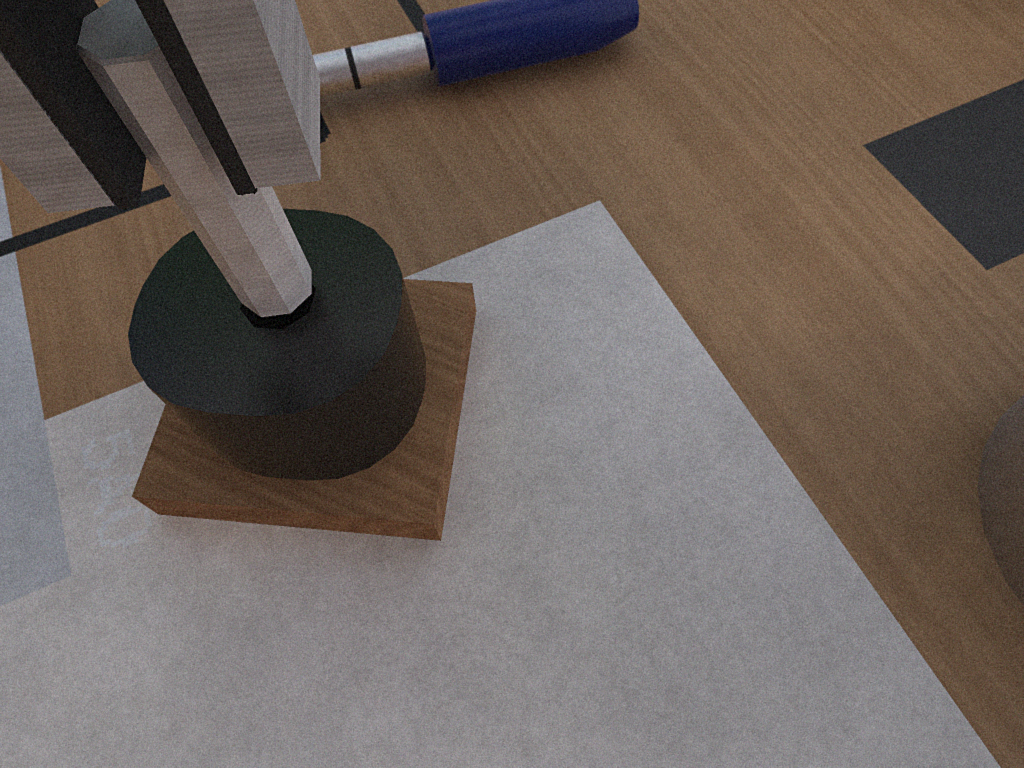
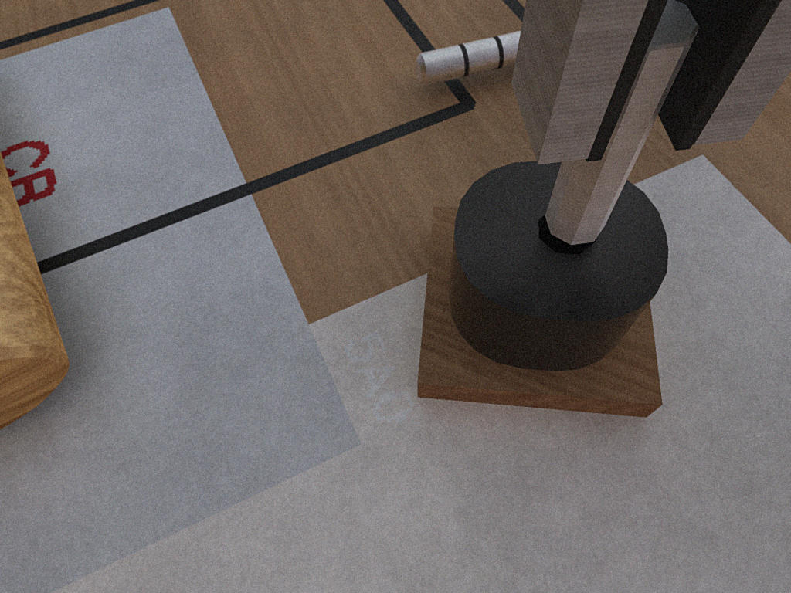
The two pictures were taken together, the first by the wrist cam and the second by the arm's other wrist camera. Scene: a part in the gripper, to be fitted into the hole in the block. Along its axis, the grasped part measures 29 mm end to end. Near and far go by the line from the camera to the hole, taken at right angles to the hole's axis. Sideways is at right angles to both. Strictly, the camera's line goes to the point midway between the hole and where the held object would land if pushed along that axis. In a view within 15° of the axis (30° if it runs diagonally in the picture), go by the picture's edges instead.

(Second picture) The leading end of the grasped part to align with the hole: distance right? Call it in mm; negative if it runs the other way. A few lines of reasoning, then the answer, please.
Tip at [574, 222], hole at [566, 230]
Gap along the axis ≈ 1.8 mm
Pushed straight in, it lands at [570, 230]
Its miss has a component of 3.9 px right
Scale that way ≈ 7.74 px/mm
Offset = 3.9 / 7.74 = 0.5 mm
Answer: -0.5
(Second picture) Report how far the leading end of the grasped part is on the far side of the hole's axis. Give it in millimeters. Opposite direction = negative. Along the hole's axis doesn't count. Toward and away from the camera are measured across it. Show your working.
The second picture: tip at [574, 222], hole at [566, 230]
The first picture: tip at [277, 287], hole at [277, 298]
Let g be the gap along the axis, d the offset away from the second picture's camera, and s the offset to the right in the second picture
s ≈ 0.5 mm
In the second picture it looks 1.3 mm out along the axis: 0.61 g + 0.8 d = 1.3
In the first picture it looks 0.5 mm across the axis (right is positive): 0.84 d + 0.55 s = 0.5
Solving: g = 1.8 mm, d = 0.3 mm
Answer: 0.3
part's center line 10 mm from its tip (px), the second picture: [594, 170]
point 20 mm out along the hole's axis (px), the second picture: [610, 117]
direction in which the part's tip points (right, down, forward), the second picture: [0.05, 0.47, 0.88]
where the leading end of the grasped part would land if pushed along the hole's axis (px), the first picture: [283, 298]
